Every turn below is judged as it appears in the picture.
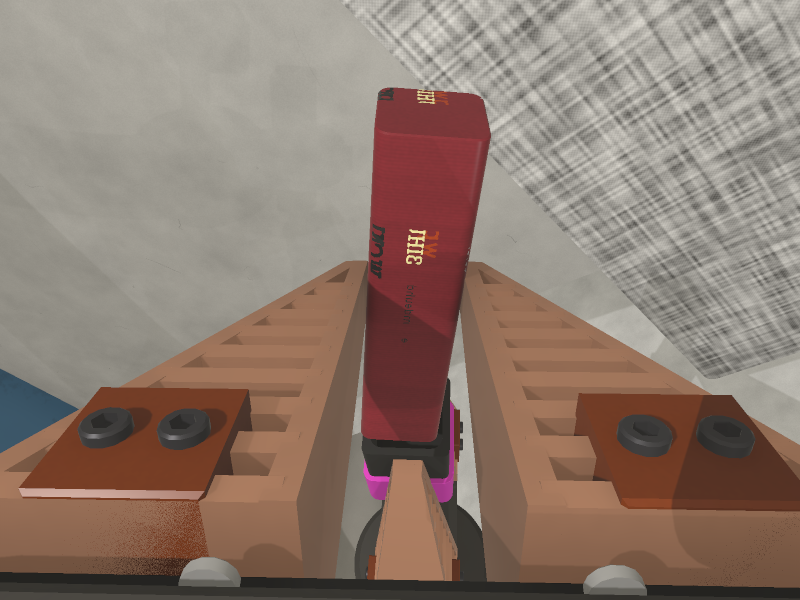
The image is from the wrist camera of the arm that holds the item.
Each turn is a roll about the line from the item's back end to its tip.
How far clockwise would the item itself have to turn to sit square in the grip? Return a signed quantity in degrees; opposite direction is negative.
+0.3
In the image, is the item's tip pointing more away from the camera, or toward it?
away
